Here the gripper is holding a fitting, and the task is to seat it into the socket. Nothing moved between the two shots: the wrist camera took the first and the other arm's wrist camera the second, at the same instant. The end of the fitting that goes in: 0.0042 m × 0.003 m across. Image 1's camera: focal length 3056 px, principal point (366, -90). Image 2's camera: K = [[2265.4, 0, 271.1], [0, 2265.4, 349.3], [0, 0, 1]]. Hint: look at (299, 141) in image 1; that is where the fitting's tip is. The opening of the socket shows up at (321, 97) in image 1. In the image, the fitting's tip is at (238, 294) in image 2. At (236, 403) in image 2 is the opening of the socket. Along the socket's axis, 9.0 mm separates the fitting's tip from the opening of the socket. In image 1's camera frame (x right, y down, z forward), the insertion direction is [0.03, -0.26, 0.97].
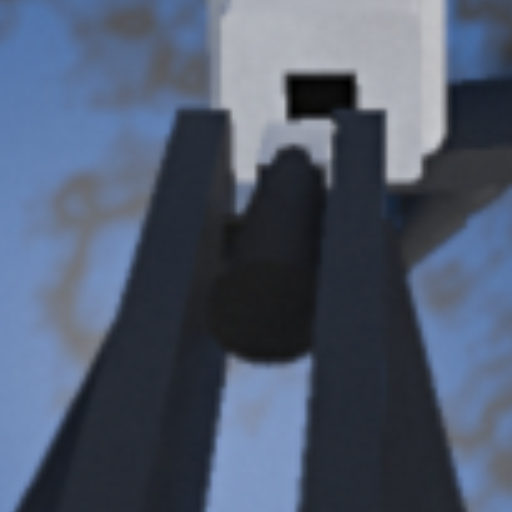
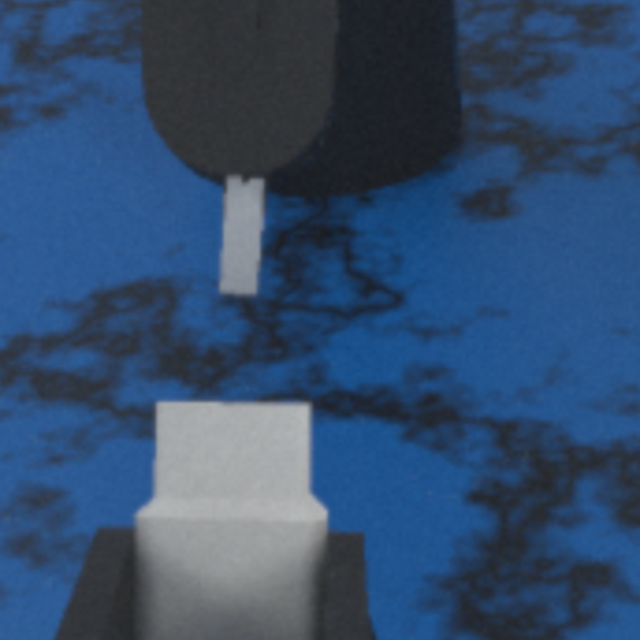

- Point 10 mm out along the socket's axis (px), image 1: (314, 146)
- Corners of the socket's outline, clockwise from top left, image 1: (285, 72), (356, 72), (357, 122), (286, 122)
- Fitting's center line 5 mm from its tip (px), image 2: (242, 233)
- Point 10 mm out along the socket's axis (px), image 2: (238, 281)
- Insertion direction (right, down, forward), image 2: [-0.02, 1.00, -0.01]
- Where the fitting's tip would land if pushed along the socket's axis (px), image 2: (236, 403)
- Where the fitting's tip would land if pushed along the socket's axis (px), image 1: (305, 97)
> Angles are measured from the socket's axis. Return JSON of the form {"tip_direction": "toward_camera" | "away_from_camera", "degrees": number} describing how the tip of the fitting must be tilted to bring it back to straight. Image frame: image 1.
{"tip_direction": "toward_camera", "degrees": 2.5}
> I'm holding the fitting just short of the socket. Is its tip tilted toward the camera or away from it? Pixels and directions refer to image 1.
Away from the camera.
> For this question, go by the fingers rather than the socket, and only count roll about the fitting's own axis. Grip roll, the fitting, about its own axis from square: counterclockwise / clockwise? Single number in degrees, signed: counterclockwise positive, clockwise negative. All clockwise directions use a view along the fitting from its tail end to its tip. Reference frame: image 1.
1.6
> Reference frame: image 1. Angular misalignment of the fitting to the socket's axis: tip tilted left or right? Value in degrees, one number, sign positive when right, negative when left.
0.4
